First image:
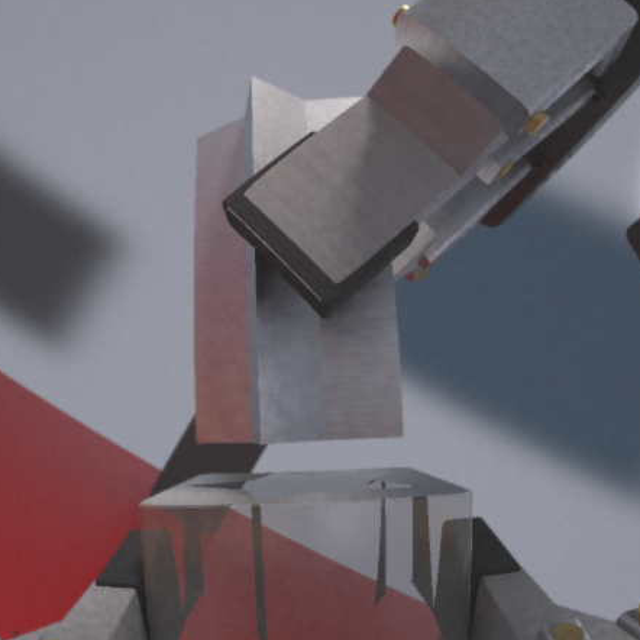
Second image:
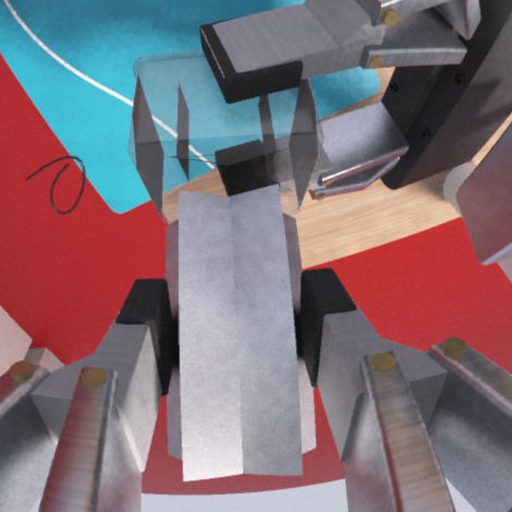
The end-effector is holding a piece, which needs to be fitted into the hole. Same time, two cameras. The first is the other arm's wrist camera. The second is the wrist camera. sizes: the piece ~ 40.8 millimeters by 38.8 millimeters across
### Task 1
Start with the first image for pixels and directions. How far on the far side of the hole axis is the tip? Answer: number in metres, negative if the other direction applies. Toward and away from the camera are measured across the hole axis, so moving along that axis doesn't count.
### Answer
-0.0001
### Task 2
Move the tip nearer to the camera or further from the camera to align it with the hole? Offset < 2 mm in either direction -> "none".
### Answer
none
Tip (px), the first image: (303, 439)
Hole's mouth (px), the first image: (304, 482)
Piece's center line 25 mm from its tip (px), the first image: (298, 314)
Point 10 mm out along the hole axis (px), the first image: (303, 432)
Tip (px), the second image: (230, 214)
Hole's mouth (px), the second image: (228, 188)
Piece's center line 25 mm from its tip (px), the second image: (235, 298)
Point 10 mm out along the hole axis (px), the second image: (230, 218)
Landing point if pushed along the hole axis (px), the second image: (228, 188)
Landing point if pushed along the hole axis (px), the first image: (304, 482)
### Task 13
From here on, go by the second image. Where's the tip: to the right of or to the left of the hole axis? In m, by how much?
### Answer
0.0001 m right
